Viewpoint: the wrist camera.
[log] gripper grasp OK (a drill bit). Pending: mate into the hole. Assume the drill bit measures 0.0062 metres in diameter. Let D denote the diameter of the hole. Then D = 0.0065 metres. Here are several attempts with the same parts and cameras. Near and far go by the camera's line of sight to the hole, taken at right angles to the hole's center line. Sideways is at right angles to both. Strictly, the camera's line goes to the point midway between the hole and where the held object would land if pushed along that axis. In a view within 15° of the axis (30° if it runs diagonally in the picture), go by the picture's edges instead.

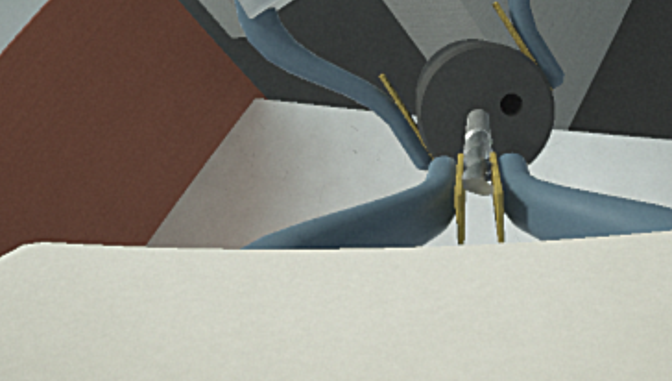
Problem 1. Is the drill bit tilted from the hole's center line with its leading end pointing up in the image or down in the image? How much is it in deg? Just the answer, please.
1° up

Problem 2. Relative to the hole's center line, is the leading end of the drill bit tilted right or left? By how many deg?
5° right

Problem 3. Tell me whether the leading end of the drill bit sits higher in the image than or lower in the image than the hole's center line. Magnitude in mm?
3.8 mm lower
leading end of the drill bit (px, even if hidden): [478, 119]
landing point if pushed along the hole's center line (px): [477, 118]

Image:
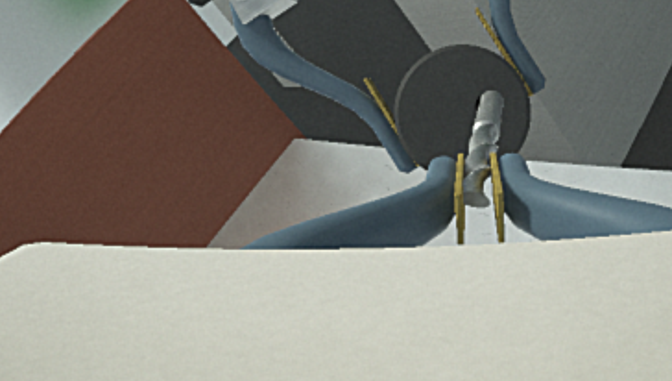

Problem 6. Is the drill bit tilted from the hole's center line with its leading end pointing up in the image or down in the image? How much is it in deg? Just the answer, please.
12° up

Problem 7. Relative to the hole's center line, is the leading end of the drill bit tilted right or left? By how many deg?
4° right

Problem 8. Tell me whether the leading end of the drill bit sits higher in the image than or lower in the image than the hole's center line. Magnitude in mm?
1.5 mm higher
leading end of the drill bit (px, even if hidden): [492, 100]
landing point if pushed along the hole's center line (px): [491, 99]

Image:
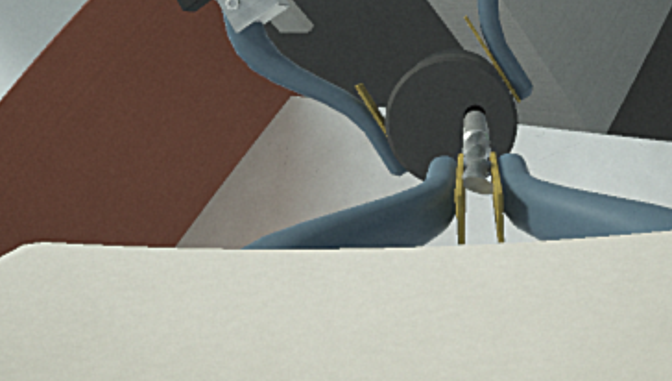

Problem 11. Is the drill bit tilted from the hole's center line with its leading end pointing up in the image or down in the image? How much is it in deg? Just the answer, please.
0°

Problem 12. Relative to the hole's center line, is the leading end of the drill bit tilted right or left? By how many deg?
0°

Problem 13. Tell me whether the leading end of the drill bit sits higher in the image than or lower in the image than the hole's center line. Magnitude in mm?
0.0 mm
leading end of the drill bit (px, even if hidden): [475, 121]
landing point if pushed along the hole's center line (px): [475, 115]

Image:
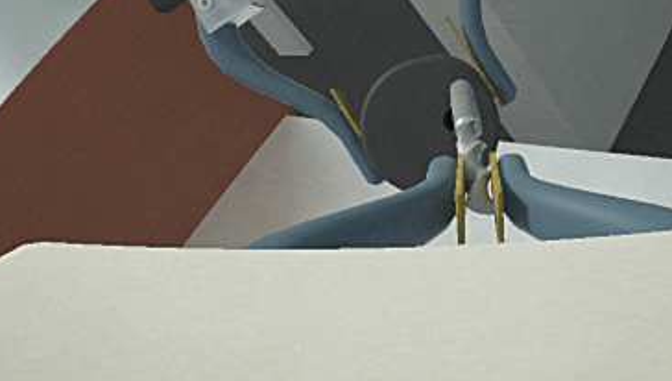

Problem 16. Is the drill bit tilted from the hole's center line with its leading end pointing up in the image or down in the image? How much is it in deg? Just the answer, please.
12° up

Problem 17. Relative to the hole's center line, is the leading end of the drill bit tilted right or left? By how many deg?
4° left

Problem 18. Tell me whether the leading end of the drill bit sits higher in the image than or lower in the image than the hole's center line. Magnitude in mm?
8.5 mm higher
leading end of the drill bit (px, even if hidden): [461, 90]
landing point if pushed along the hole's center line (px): [461, 89]

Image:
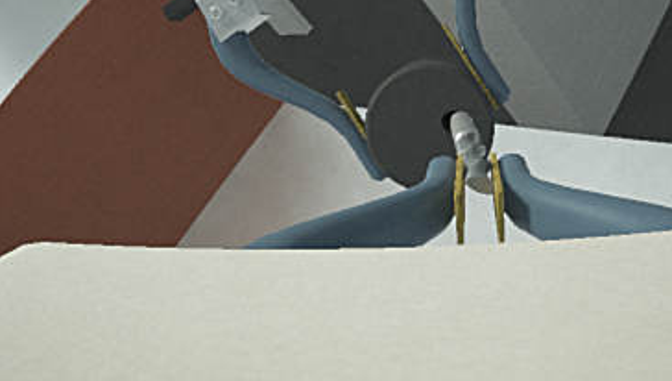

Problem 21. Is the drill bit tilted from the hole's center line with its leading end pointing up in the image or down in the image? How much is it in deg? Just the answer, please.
0°

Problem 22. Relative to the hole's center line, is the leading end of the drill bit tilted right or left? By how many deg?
4° left

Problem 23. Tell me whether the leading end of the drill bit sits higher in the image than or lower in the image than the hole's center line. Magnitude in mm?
2.0 mm higher
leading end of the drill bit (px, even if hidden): [461, 122]
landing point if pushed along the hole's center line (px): [461, 115]

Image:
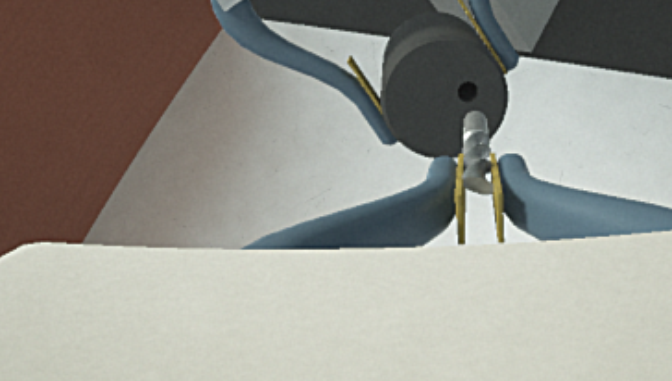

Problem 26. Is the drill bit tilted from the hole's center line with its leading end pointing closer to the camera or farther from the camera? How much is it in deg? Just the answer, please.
11° farther

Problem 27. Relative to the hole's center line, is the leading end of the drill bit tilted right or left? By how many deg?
3° right

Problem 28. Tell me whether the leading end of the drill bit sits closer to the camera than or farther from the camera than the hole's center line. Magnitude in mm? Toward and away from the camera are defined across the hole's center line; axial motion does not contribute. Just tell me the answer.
2.7 mm farther
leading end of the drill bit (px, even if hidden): [475, 121]
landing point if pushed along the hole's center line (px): [467, 101]

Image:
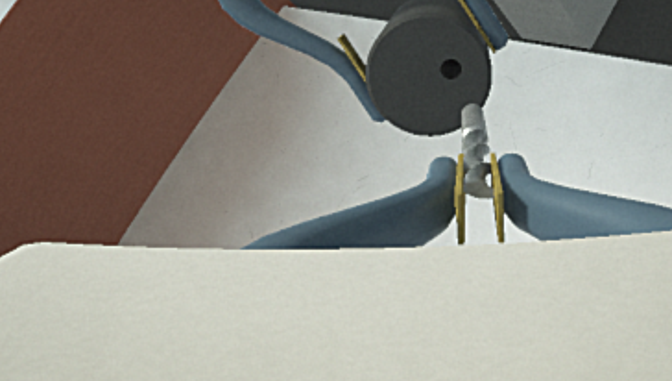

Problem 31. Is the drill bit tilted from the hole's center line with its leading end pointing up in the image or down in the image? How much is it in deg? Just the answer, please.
7° down

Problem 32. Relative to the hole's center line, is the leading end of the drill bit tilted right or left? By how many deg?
0°

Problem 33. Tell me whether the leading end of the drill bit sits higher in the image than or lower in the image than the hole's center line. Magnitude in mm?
7.4 mm lower
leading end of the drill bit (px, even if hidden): [472, 114]
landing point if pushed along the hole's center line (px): [471, 92]
